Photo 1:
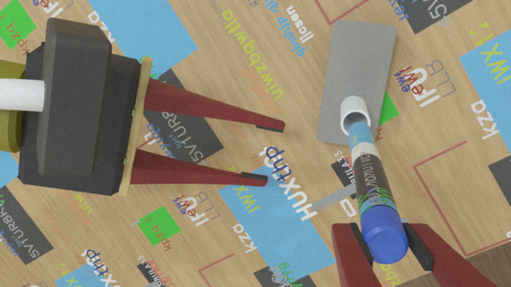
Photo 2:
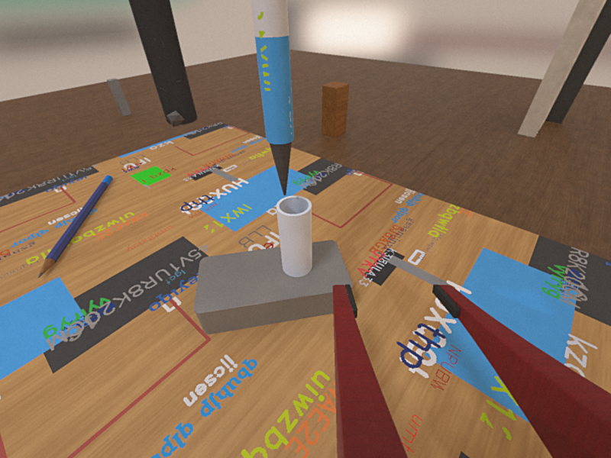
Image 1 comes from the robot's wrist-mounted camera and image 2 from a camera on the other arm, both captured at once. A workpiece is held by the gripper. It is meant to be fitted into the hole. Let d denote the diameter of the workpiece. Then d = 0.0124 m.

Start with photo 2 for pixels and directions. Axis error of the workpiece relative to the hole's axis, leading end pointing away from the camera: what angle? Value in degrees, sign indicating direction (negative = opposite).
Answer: -1.0
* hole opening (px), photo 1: (355, 123)
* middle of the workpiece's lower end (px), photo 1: (356, 119)
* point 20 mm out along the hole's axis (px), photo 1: (356, 131)
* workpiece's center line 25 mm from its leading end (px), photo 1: (359, 130)
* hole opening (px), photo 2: (293, 205)
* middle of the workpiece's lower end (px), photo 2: (284, 194)
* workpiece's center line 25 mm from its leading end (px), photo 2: (281, 148)
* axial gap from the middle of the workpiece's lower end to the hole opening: 0.73 cm
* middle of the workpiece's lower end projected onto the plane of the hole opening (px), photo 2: (285, 206)
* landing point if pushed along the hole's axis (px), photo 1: (356, 116)
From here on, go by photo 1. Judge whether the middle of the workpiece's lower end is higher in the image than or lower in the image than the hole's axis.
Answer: higher
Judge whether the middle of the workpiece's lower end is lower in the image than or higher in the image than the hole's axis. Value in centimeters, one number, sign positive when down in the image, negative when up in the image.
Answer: -0.44
